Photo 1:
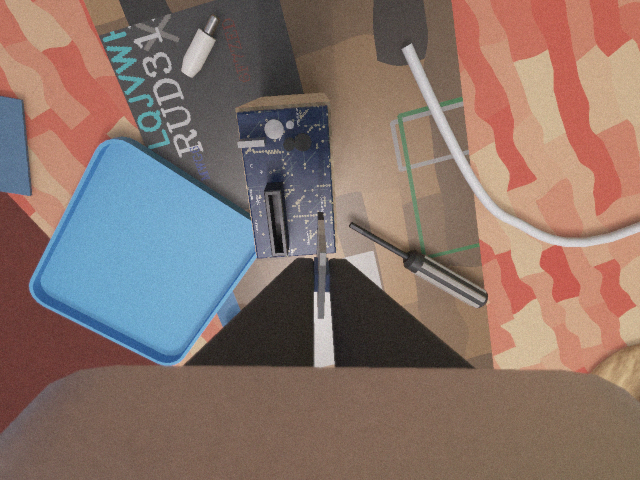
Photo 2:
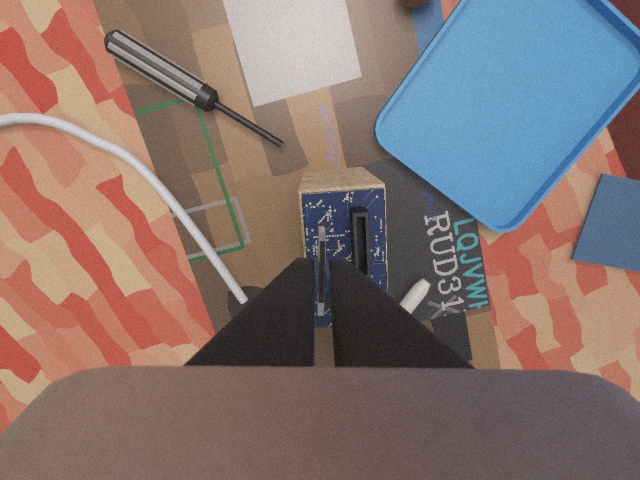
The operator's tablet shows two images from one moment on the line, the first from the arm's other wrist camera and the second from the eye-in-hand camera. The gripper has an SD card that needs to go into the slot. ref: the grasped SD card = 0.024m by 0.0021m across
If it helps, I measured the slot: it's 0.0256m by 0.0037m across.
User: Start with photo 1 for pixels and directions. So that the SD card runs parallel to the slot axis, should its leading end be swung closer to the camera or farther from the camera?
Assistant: Farther
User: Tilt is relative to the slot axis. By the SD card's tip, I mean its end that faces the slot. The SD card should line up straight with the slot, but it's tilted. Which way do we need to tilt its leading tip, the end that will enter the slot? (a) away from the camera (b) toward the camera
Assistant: a
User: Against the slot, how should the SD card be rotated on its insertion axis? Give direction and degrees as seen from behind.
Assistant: Anticlockwise 5°
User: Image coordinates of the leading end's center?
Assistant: (319, 241)
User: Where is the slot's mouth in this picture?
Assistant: (276, 224)
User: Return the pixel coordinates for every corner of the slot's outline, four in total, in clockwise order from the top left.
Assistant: (268, 195), (277, 194), (283, 252), (275, 253)
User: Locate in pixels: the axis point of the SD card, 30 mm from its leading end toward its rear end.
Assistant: (321, 283)
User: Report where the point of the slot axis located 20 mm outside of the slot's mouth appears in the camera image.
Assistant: (271, 243)
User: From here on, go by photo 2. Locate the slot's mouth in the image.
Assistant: (362, 246)
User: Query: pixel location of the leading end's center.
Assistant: (320, 253)
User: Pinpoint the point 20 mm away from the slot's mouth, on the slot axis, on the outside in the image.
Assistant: (368, 261)
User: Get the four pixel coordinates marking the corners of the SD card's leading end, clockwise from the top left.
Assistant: (318, 222), (324, 222), (322, 283), (317, 283)
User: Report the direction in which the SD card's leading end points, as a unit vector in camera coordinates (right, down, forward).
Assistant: [-0.01, -0.21, 0.98]
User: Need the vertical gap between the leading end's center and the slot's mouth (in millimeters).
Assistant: 14.7 mm
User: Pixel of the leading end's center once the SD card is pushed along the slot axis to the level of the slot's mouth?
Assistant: (320, 243)
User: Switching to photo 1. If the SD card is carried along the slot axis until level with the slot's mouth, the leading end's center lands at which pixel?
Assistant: (319, 227)
